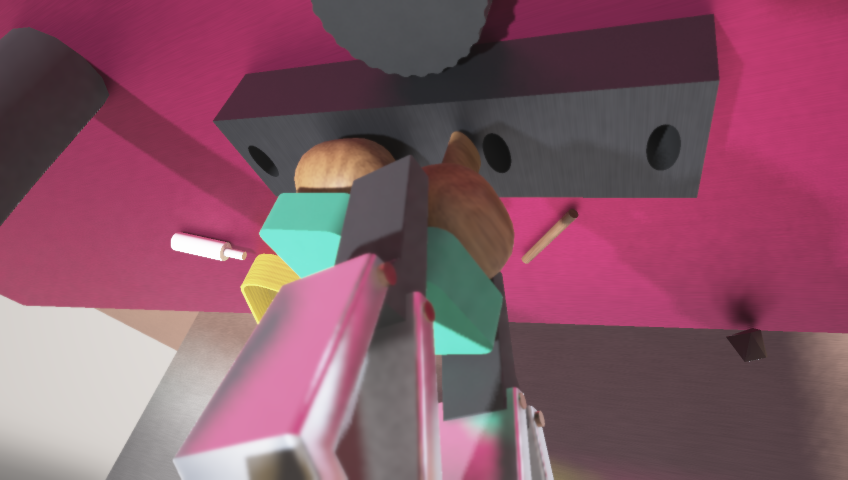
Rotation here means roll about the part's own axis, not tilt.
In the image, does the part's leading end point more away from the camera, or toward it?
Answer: Away
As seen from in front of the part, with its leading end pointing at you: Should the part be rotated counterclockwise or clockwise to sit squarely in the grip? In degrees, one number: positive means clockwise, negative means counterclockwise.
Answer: -3
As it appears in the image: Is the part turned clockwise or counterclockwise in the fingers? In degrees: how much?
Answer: 3 deg counterclockwise
